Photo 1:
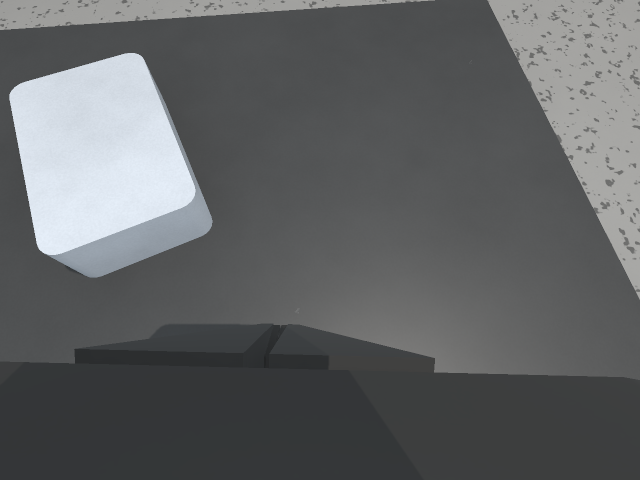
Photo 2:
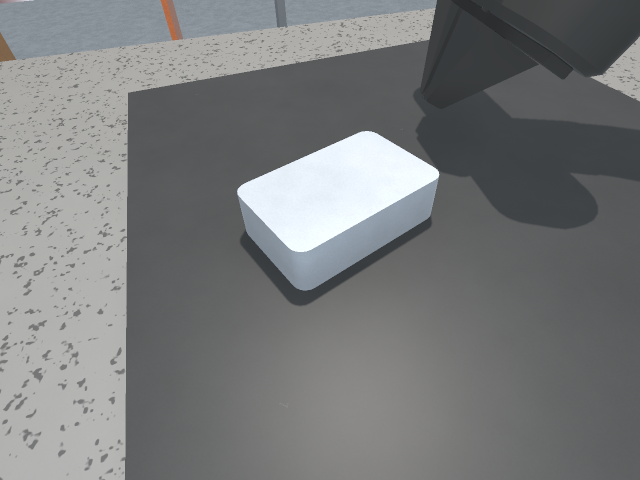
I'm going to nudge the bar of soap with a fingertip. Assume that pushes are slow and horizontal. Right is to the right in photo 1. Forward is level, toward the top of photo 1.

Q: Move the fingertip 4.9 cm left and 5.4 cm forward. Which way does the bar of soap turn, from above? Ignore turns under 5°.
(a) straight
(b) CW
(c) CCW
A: a

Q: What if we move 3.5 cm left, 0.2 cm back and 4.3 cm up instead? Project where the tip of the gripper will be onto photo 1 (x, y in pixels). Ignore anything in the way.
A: (103, 323)

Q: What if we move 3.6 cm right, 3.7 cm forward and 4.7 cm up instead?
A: (415, 171)
